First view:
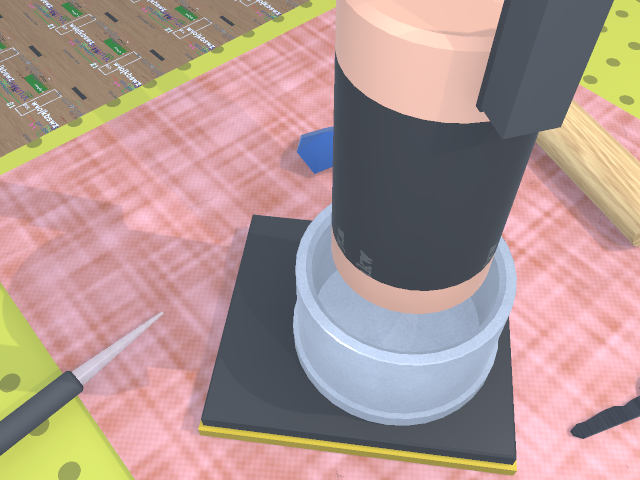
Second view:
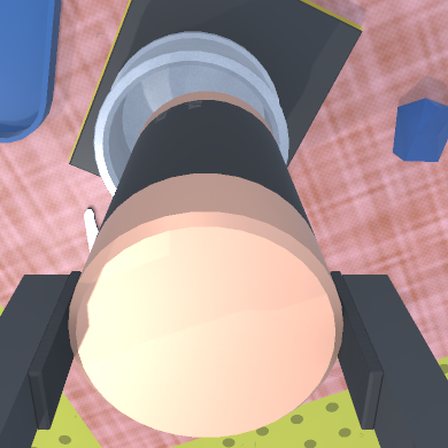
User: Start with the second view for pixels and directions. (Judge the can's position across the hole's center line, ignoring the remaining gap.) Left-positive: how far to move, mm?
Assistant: 6 mm

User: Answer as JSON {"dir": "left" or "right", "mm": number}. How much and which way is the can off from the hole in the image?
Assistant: {"dir": "right", "mm": 6}

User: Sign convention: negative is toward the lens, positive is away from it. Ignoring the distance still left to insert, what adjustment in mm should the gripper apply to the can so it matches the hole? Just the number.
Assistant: -4

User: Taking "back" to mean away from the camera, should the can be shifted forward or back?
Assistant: forward
